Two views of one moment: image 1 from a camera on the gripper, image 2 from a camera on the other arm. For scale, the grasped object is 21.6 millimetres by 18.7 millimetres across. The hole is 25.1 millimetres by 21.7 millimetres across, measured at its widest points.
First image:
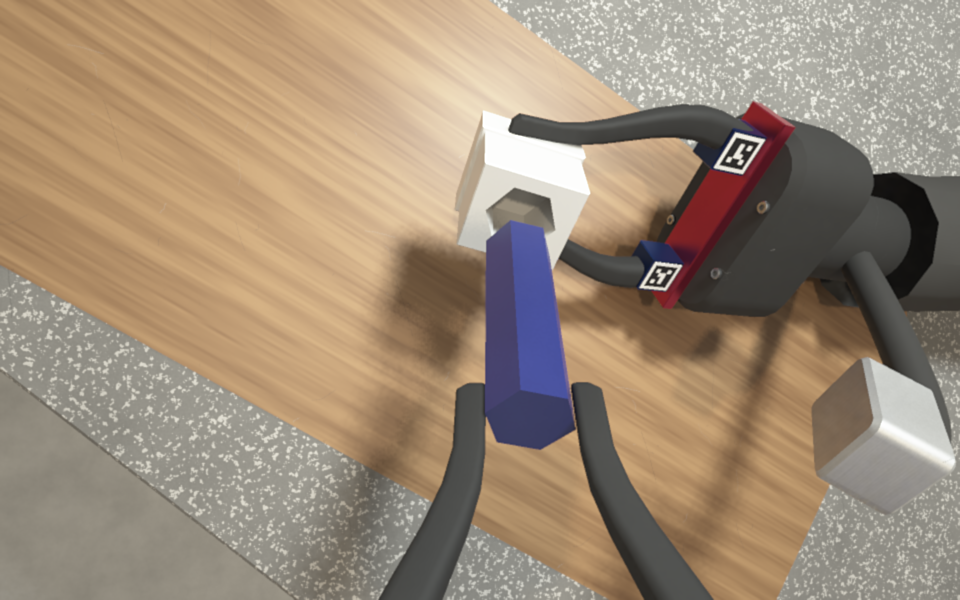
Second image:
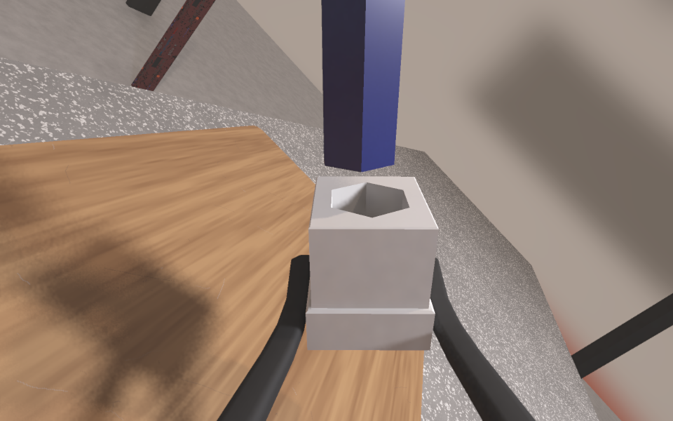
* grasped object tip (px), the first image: (518, 248)
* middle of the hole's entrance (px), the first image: (520, 220)
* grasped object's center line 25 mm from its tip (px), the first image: (521, 295)
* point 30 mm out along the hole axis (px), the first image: (525, 272)
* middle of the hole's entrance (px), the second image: (369, 198)
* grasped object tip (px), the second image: (357, 158)
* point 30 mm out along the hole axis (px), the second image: (373, 91)
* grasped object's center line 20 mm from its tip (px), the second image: (359, 84)
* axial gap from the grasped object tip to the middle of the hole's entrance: 12 mm
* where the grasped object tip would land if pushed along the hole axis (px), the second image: (356, 197)
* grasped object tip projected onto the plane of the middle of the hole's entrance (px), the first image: (516, 228)
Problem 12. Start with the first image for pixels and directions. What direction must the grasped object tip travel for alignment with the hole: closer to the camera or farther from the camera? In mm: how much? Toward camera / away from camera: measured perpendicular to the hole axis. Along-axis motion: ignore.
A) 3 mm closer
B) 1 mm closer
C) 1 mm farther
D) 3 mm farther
A
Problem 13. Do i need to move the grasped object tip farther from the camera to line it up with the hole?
no
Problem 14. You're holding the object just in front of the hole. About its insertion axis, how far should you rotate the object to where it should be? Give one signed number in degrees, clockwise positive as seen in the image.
+3°
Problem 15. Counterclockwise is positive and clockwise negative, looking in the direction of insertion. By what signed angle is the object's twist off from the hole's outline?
+3°
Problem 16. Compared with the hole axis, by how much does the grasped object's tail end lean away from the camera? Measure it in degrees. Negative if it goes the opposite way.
0
